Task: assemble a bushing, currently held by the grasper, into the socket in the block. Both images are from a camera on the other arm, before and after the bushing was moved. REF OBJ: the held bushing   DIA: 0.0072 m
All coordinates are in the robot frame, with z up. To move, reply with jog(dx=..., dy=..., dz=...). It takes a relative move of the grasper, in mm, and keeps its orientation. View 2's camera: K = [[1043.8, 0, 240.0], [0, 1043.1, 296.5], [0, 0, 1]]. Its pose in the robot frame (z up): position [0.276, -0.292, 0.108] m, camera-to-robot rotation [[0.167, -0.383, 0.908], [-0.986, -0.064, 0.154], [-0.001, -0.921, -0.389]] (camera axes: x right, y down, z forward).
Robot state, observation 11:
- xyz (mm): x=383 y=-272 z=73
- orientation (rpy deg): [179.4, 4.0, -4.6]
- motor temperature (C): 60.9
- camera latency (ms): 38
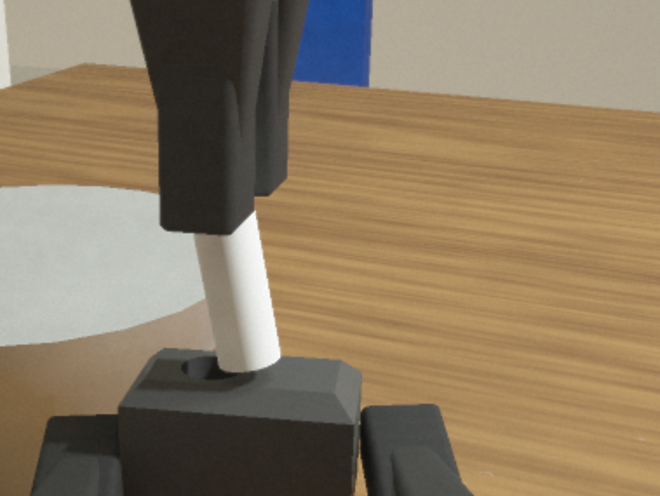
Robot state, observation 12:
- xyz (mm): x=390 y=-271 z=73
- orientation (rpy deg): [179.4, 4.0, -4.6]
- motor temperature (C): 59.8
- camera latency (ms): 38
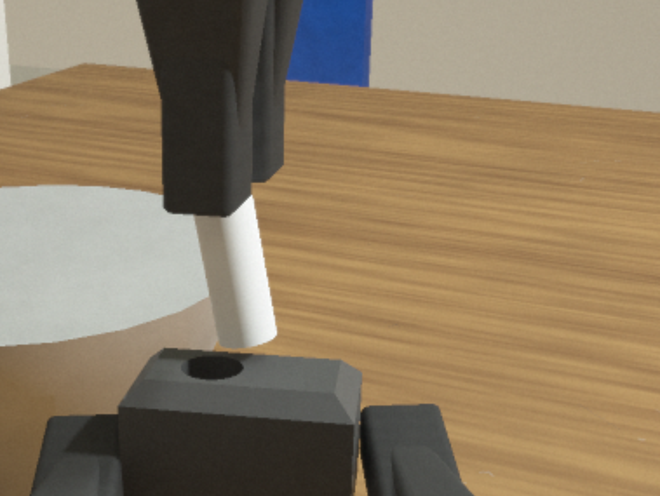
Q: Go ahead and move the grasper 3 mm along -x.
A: jog(dx=-3, dy=0, dz=0)
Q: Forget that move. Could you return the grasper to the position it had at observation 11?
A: jog(dx=-7, dy=-1, dz=0)
